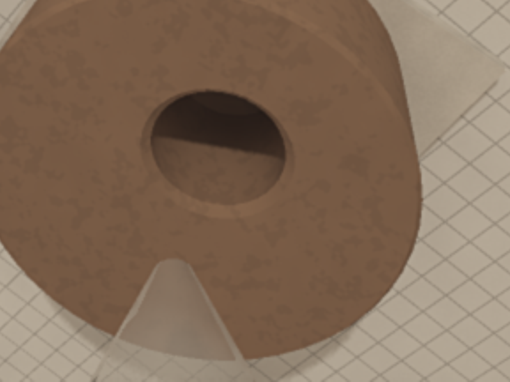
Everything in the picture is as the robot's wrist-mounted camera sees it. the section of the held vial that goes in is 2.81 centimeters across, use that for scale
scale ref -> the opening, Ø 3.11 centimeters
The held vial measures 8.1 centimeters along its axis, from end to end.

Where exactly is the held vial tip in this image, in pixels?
(173, 274)
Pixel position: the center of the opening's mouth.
(216, 155)
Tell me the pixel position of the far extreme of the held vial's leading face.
(170, 289)
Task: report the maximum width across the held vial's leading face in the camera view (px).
40 px
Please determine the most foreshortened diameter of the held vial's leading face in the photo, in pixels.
31 px
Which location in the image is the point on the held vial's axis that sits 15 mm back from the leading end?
(173, 355)
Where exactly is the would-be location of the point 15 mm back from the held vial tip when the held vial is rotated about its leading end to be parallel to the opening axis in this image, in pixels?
(156, 353)
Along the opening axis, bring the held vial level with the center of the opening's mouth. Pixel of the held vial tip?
(204, 127)
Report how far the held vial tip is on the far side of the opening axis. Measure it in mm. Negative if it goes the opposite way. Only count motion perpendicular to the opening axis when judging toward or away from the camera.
-7
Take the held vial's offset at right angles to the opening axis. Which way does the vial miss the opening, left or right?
left
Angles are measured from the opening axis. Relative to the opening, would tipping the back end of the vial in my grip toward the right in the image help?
No
